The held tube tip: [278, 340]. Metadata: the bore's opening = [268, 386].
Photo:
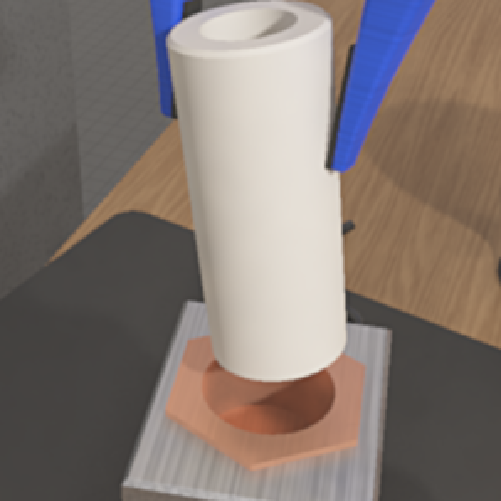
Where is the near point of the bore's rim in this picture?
[263, 434]

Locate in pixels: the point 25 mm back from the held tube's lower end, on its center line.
[270, 257]

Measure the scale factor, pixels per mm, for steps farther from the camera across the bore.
2.5

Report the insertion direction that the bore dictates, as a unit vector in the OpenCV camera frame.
[-0.02, 0.74, 0.68]

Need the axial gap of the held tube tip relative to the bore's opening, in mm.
15.0

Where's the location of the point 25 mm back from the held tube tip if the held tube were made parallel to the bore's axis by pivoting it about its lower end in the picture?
[286, 262]

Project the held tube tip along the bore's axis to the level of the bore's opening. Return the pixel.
[274, 382]

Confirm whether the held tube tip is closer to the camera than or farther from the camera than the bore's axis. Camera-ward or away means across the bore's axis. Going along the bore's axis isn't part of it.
farther

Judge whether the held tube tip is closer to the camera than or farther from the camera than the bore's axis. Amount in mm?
2.2 mm farther

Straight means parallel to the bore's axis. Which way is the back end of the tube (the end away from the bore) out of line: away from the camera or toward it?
Away from the camera

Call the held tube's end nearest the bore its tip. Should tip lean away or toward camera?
away

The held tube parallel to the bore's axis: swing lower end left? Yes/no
yes

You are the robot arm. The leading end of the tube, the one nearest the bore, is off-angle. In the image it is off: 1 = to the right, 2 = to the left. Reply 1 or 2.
1

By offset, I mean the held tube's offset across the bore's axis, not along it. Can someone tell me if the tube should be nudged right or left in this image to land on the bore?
It should be nudged left.

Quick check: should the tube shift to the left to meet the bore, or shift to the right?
It should shift to the left.
